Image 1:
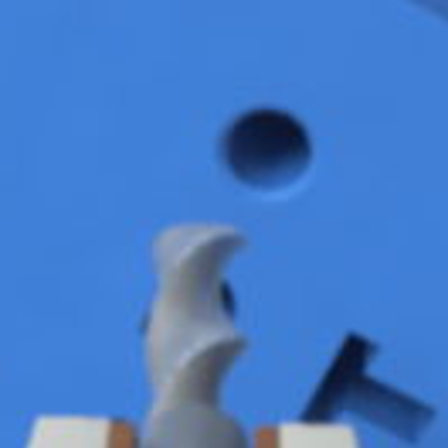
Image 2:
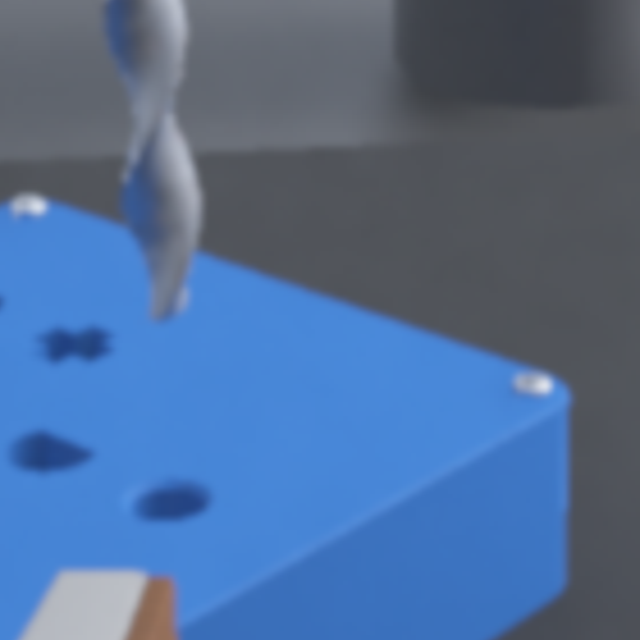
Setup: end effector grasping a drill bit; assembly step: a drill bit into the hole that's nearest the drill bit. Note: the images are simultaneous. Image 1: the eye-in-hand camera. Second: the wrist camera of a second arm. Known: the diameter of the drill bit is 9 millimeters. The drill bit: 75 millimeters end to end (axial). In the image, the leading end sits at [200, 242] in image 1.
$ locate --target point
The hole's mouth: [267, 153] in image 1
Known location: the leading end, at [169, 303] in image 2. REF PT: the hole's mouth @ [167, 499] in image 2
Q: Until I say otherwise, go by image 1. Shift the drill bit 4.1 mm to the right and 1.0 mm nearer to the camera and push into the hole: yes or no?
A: No. Tilt the drill bit's rear end 6° to the left, pivoting on its leading end. Then make that move, and slide it straight in.
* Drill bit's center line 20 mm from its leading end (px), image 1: [197, 332]
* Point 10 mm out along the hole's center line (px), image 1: [258, 189]
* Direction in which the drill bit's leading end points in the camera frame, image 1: [0.04, -0.41, 0.91]
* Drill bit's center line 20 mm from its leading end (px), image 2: [155, 152]
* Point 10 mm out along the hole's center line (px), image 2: [163, 426]
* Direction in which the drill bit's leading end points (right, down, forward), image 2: [0.01, 0.84, 0.54]
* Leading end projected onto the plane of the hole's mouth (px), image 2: [178, 483]
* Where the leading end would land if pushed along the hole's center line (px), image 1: [227, 151]
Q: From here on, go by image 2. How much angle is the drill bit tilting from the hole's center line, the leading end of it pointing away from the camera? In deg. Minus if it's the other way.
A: 6
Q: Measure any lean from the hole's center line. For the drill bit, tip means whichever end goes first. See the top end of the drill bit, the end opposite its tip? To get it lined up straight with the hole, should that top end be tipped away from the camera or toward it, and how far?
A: Away from the camera, 6 degrees.
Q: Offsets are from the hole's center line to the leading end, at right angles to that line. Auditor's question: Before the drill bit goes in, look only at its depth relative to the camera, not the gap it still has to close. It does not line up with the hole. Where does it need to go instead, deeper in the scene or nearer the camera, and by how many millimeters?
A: Nearer the camera, 4.0 mm
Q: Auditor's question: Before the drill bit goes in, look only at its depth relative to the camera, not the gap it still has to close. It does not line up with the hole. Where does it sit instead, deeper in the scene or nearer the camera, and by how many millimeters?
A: Deeper in the scene, 4.0 mm
